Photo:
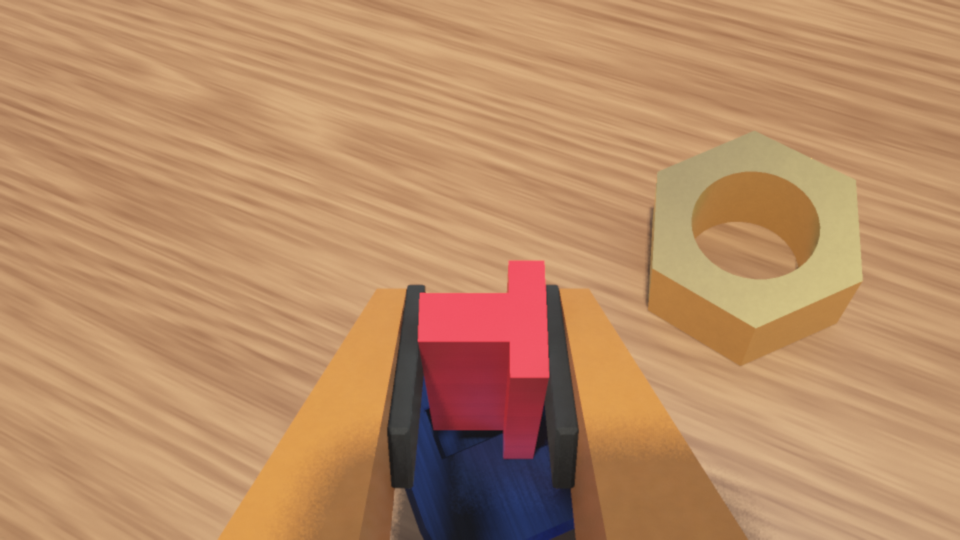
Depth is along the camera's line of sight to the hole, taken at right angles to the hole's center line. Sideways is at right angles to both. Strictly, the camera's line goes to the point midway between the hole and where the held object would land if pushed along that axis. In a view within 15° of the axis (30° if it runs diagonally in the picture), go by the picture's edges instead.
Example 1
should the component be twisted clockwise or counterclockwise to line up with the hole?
counterclockwise

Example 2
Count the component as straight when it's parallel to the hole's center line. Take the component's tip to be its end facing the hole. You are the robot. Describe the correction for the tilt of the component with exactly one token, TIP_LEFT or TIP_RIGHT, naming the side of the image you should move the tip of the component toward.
TIP_RIGHT

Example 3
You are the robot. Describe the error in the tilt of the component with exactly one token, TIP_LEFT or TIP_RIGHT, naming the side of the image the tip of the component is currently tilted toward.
TIP_LEFT

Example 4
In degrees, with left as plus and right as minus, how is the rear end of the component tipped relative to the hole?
-7°
